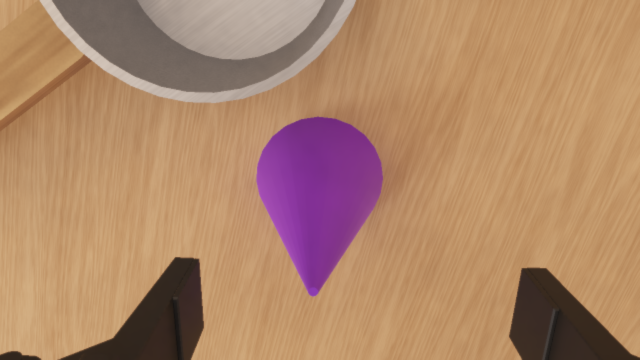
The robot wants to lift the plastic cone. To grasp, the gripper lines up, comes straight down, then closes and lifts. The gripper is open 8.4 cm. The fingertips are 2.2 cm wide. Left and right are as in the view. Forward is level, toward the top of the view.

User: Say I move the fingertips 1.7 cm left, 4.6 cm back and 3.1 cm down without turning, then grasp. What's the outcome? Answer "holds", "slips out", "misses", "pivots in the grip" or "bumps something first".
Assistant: misses

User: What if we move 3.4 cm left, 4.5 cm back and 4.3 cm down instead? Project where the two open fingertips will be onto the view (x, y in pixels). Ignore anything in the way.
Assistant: (154, 330) and (369, 336)

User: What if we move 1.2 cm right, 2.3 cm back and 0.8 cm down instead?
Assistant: (255, 345) and (535, 353)

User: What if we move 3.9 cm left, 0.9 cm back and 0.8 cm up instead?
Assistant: (47, 340) and (369, 350)

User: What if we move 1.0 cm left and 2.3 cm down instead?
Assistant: (189, 252) and (454, 260)

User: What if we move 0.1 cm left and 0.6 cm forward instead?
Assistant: (195, 273) and (512, 282)

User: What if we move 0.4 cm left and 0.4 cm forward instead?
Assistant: (187, 278) and (503, 288)
